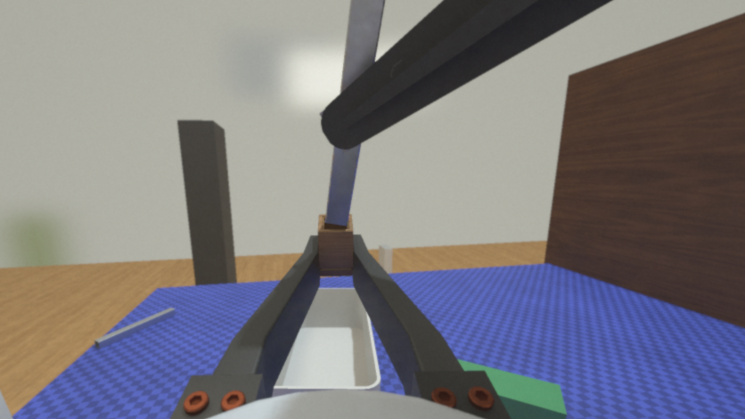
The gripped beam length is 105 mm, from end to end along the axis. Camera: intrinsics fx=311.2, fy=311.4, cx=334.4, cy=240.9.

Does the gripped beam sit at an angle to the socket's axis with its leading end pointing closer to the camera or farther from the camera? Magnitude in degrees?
farther, 3 degrees

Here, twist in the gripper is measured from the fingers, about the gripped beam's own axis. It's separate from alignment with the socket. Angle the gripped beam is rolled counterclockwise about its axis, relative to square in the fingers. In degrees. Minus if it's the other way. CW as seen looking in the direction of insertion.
+18

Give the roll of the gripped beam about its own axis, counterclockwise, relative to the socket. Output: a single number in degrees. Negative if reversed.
-6

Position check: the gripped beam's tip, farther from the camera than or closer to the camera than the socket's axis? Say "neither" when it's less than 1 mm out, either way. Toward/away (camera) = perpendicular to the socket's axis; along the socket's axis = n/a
closer

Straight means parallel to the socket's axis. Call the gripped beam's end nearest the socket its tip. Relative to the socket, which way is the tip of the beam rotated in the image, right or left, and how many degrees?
Left, 8 degrees

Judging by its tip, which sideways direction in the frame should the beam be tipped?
Right
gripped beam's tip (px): (337, 218)
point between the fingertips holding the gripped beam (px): (338, 129)
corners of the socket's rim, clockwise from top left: (324, 216), (346, 216), (347, 228), (323, 228)
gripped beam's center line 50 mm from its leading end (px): (353, 99)
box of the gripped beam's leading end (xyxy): [324, 211, 348, 226]
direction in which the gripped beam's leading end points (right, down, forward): [-0.12, 0.80, 0.59]
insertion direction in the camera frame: [0.02, 0.83, 0.56]
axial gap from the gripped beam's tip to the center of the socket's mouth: 4 mm
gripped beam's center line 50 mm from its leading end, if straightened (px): (335, 97)
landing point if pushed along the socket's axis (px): (337, 225)
